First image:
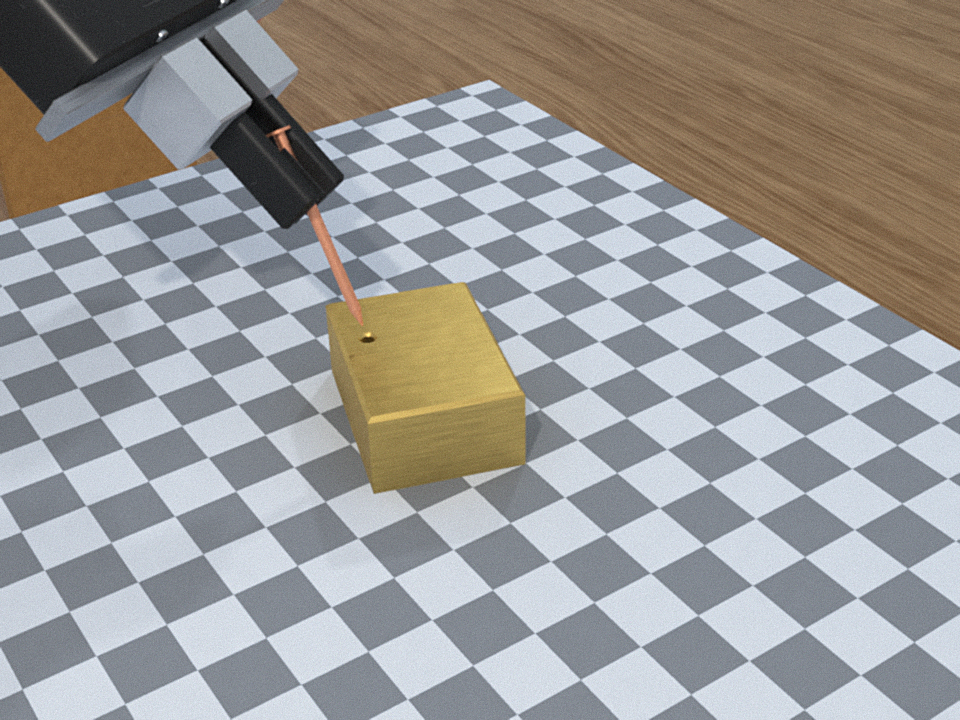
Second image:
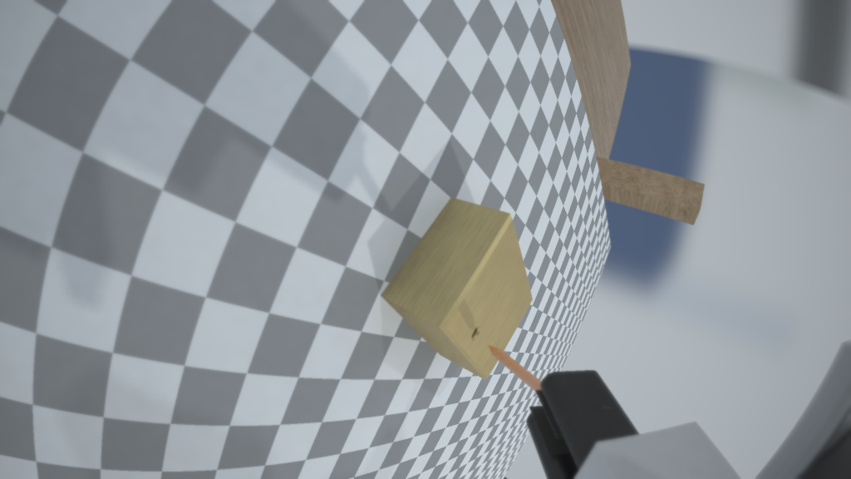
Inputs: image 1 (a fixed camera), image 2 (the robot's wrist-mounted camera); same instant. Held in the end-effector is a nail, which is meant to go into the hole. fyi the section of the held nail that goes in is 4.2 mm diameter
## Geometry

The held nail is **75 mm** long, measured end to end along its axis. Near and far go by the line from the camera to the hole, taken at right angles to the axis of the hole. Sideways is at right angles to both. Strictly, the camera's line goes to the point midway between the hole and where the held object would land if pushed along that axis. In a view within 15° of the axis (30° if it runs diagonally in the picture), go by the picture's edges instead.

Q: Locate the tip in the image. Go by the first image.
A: (362, 325)
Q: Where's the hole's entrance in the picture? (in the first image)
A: (367, 337)
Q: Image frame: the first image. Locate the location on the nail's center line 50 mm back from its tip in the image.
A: (306, 195)
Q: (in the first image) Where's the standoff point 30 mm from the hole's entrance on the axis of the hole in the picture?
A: (362, 266)
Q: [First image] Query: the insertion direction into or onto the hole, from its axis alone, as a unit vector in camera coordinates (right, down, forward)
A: [0.02, 0.82, 0.57]
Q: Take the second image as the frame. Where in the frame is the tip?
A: (488, 345)
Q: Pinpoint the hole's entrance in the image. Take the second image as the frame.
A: (476, 333)
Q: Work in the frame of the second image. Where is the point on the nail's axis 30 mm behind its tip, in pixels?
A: (530, 379)
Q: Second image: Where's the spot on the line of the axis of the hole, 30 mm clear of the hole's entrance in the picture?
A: (537, 362)
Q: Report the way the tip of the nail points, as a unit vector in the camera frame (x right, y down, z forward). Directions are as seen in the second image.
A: [-0.36, -0.18, 0.92]
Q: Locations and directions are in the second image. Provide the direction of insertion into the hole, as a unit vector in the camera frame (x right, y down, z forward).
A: [-0.76, -0.28, 0.59]
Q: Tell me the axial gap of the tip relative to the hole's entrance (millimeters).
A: 7.1 mm
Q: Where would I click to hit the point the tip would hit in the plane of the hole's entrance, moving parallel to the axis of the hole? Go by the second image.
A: (475, 338)
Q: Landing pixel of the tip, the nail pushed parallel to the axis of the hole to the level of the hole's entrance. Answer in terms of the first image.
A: (363, 341)
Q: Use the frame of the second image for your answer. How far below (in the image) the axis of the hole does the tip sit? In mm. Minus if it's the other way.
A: 2.3
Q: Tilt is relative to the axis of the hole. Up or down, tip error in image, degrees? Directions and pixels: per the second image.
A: Up 9°
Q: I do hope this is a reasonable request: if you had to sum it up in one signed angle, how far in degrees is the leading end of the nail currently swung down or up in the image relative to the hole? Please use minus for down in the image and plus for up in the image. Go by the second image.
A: +9°
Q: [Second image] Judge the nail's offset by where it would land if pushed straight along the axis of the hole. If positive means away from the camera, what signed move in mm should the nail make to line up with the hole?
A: -1.7 mm
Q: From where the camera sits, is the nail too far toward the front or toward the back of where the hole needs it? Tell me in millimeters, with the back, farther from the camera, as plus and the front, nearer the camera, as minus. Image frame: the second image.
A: +1.7 mm
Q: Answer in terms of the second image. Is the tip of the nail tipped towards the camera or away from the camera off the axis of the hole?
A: Away
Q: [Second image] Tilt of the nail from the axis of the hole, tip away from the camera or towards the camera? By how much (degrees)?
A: Away, 29°
